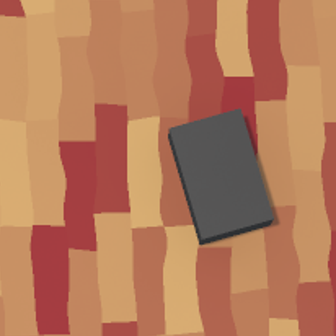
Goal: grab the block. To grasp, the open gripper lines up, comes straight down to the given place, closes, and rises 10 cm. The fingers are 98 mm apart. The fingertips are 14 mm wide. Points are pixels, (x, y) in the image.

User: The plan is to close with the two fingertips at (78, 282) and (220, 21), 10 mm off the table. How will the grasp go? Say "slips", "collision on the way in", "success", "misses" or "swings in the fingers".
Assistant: slips
